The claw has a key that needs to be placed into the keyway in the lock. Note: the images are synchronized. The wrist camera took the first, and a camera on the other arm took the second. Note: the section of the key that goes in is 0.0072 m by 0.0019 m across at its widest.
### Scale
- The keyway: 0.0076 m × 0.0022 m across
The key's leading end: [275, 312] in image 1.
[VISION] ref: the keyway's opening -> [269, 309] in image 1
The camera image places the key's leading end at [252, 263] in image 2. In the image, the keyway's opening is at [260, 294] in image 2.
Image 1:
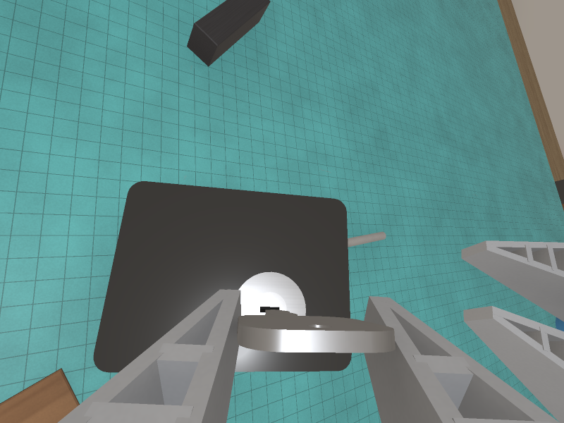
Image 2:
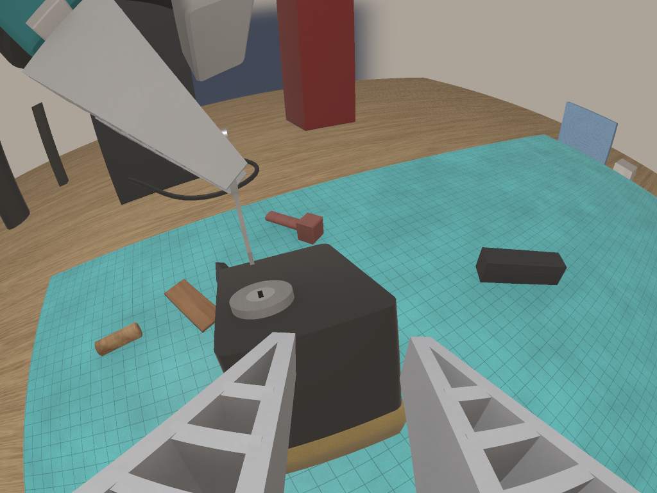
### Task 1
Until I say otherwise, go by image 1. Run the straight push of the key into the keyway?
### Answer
Yes. It's lined up and straight, so slide it straight in.
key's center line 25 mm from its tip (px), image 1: [289, 319]
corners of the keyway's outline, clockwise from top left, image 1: [260, 306], [279, 307], [279, 313], [259, 312]
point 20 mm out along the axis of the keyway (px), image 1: [277, 313]
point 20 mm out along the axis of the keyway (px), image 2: [249, 251]
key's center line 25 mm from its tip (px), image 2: [238, 206]
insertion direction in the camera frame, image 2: [0.16, 0.94, 0.31]
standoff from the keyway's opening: 14.4 mm
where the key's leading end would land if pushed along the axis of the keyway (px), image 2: [260, 294]
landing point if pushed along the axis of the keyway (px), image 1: [269, 309]
